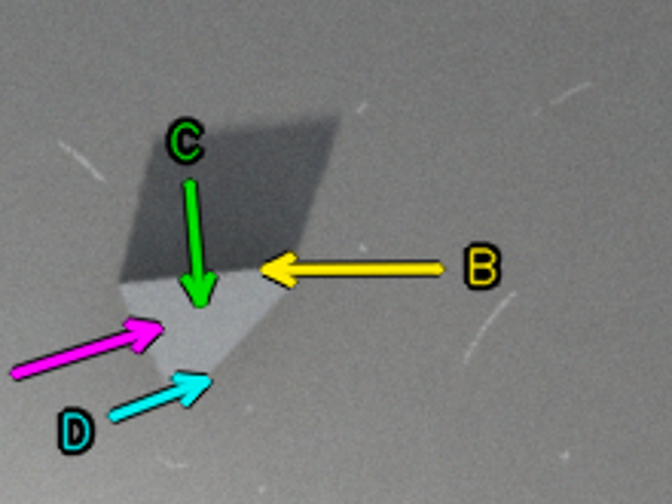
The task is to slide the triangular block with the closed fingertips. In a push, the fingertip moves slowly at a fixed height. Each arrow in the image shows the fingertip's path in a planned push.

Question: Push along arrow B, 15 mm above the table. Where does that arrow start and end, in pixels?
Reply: From (438, 268) to (266, 269)

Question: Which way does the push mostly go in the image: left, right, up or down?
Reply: left

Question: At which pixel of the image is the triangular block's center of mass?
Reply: (199, 317)

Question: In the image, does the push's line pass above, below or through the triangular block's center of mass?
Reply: Above it

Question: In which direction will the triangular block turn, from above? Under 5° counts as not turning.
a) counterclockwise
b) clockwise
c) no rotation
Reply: a
